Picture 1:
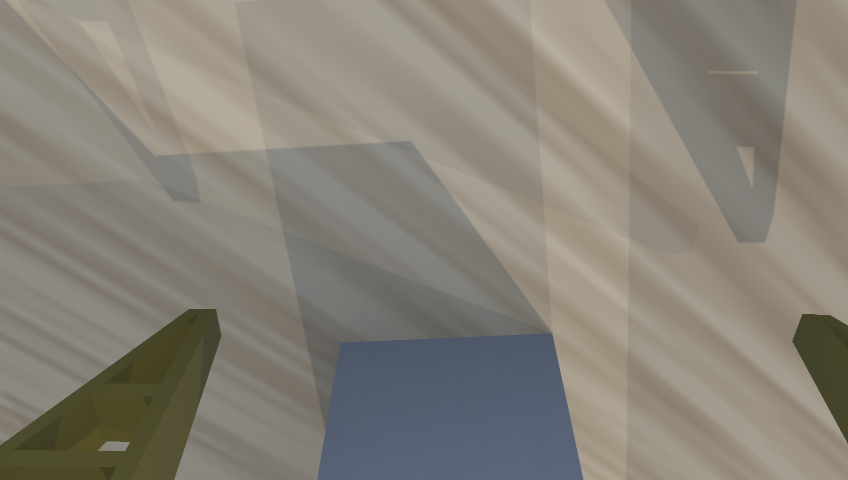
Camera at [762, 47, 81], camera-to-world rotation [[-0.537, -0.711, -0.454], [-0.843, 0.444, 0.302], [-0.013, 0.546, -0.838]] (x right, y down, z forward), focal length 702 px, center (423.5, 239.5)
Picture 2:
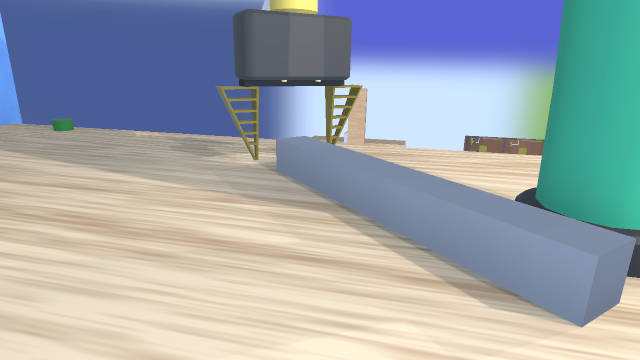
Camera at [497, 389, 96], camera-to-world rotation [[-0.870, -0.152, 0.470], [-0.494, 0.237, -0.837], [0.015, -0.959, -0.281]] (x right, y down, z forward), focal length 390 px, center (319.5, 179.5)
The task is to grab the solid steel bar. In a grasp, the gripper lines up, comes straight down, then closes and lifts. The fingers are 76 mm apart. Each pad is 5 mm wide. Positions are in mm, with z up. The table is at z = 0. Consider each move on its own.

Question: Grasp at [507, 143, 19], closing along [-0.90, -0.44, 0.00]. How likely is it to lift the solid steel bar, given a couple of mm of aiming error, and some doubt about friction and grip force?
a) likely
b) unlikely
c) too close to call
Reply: b

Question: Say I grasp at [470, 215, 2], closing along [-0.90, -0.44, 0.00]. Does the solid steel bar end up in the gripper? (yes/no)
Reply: no
